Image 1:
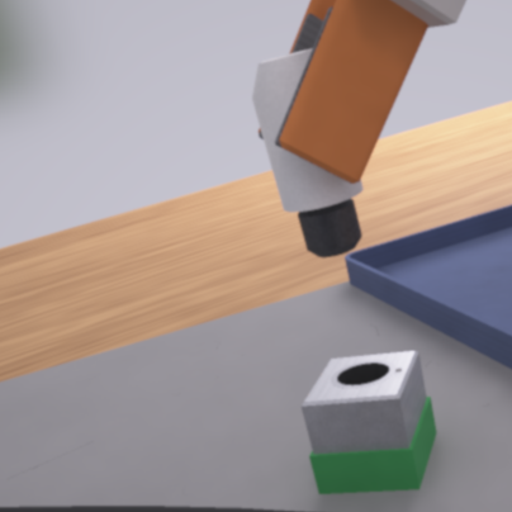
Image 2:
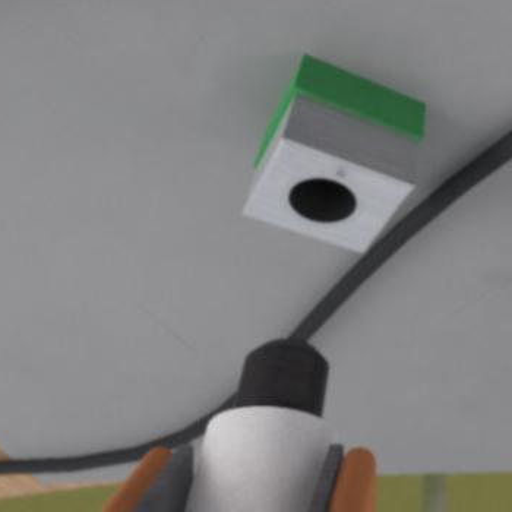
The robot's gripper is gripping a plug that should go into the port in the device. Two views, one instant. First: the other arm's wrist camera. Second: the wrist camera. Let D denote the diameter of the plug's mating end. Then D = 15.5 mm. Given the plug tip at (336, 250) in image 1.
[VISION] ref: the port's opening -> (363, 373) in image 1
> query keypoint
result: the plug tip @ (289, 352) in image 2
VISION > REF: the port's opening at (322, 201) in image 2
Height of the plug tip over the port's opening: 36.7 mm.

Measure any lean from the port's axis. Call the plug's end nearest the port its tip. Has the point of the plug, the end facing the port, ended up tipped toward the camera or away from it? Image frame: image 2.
Toward the camera
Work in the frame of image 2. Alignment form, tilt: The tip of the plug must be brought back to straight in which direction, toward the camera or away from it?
The tip must be brought back 2.5° away from the camera.
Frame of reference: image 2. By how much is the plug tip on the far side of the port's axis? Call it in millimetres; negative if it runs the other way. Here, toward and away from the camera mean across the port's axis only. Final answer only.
0.1
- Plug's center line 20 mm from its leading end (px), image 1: (317, 175)
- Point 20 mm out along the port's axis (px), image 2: (307, 275)
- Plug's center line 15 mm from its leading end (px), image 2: (272, 439)
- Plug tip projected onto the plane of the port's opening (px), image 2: (322, 201)
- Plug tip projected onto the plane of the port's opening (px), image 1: (362, 373)
